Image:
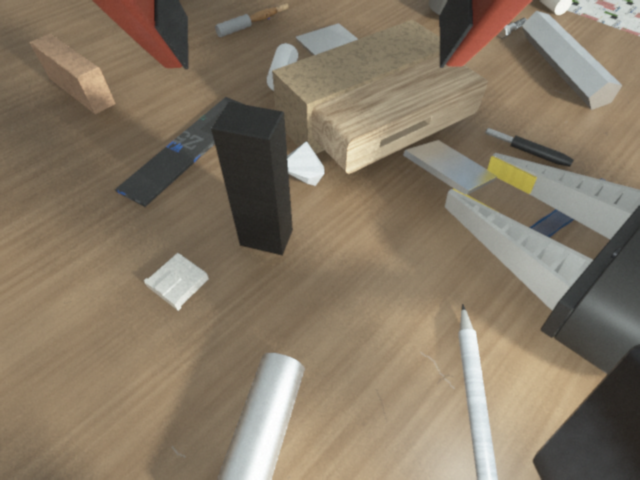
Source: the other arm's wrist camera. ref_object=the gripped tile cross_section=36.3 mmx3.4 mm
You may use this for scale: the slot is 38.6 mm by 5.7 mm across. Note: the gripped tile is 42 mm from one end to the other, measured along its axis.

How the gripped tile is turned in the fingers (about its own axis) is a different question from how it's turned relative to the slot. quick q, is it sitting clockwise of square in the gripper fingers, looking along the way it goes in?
yes

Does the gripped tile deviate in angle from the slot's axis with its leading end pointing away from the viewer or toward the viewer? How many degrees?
toward, 6.5°

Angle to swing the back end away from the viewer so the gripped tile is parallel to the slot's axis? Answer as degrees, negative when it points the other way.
-6.5

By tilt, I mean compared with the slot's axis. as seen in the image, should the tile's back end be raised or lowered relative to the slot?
it should be lowered.

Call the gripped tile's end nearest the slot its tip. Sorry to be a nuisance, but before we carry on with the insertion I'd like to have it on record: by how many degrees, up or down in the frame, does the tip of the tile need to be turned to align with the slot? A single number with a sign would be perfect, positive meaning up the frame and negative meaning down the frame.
+7.2°

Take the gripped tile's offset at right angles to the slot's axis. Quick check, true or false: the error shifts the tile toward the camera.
False

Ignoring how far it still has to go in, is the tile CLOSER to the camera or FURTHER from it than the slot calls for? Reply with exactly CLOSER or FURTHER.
FURTHER

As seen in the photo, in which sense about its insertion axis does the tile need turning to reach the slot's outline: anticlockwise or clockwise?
anticlockwise

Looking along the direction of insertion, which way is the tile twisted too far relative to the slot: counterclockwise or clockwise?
clockwise

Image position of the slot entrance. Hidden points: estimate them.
(406, 132)

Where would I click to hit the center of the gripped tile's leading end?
(421, 147)

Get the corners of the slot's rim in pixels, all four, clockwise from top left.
(380, 140), (431, 117), (429, 124), (379, 148)

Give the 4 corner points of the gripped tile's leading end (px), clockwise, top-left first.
(405, 149), (438, 139), (435, 144), (402, 155)

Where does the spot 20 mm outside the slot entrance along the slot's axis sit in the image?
(429, 151)

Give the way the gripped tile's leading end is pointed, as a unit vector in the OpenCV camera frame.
[-0.68, -0.59, 0.43]

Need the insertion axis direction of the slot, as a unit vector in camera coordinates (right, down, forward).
[-0.55, -0.68, 0.49]

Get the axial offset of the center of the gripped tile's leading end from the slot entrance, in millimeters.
11.8 mm

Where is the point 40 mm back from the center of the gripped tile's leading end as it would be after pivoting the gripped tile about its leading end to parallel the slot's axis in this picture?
(470, 189)

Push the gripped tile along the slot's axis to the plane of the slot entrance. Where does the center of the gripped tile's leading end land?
(408, 136)
